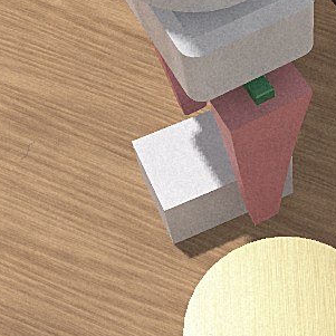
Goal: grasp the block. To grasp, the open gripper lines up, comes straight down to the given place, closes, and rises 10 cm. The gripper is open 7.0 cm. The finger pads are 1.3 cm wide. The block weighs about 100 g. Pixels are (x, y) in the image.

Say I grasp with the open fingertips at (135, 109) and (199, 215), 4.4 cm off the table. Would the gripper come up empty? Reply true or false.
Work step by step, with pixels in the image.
Way in: clear.
Between the pads: nothing. They close 0.6 cm short of it.
Answer: true
